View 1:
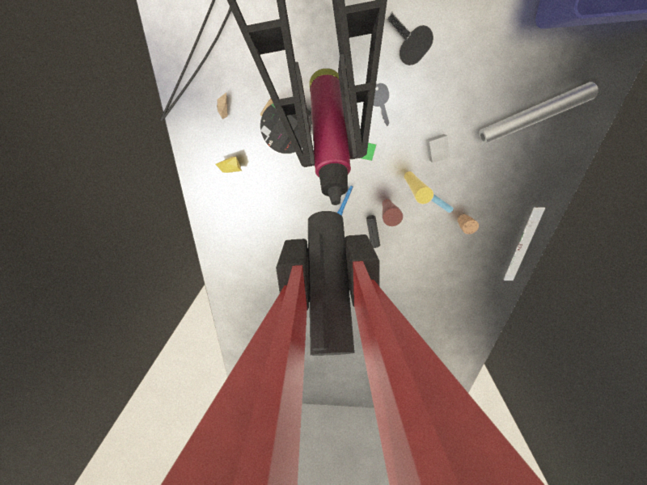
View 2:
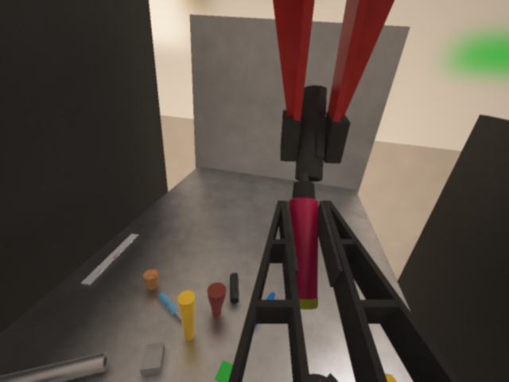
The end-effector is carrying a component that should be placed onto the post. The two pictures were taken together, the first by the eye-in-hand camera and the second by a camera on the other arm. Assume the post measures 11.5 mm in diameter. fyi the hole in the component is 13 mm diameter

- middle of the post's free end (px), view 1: (335, 203)
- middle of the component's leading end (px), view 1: (325, 219)
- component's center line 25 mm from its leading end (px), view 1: (328, 276)
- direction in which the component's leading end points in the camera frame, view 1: [-0.04, -0.90, 0.42]
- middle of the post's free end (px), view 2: (304, 173)
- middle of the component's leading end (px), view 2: (308, 179)
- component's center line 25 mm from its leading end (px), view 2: (310, 137)
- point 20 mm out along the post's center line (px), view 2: (304, 137)
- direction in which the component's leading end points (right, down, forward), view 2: [-0.08, 0.99, -0.14]
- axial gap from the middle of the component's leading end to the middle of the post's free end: 1 mm
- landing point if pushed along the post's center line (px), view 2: (308, 180)
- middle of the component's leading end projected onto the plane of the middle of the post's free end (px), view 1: (325, 218)
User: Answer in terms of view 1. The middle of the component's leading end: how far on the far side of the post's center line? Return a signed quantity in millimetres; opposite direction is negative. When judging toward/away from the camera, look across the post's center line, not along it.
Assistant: 13
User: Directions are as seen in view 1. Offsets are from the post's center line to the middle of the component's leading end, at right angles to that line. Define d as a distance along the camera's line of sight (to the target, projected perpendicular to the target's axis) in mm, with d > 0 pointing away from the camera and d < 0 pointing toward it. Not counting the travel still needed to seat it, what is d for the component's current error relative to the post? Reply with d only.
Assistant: 13
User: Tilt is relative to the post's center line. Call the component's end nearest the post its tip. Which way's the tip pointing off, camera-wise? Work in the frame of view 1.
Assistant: Away from the camera.
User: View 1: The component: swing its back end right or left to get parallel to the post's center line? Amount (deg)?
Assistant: 1° right
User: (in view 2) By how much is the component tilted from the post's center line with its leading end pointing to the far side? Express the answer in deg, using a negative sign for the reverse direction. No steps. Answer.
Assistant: 5
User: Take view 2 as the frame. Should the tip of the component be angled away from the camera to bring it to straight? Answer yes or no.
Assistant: no
